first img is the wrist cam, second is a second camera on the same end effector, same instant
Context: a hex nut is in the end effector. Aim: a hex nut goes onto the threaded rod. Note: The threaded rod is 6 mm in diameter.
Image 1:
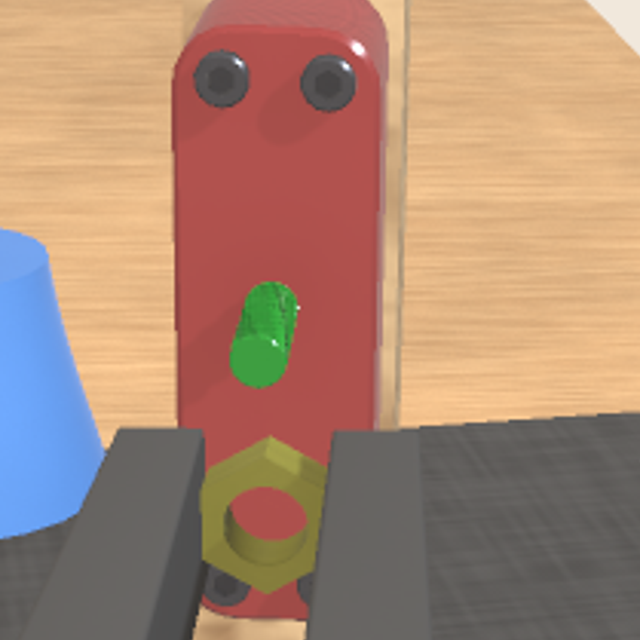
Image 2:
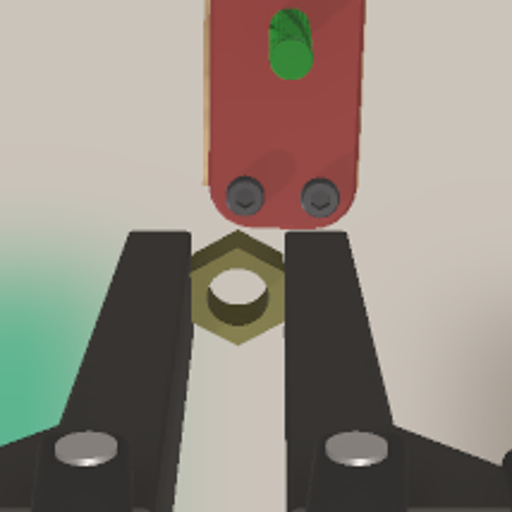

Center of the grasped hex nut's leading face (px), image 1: [271, 502]
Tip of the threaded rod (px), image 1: [257, 362]
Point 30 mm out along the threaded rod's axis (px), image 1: [228, 478]
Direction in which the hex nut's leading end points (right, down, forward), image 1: [0.00, -0.36, 0.93]
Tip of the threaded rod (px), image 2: [291, 59]
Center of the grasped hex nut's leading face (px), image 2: [238, 277]
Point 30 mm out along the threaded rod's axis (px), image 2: [294, 124]
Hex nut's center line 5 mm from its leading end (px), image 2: [237, 297]
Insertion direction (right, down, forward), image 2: [0.00, -0.39, 0.92]
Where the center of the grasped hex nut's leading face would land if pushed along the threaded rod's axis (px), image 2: [245, 124]
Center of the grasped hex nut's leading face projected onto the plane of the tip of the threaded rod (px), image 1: [317, 279]
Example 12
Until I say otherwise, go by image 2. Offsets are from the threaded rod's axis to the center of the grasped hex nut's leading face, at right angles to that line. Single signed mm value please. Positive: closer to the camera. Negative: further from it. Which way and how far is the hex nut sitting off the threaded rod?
-9.0
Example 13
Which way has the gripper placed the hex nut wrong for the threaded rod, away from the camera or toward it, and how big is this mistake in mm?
Away from the camera, 9.0 mm.
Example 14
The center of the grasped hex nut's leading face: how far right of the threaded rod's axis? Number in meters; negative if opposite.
-0.0061
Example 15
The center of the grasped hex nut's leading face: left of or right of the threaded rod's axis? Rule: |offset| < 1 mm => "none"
Left
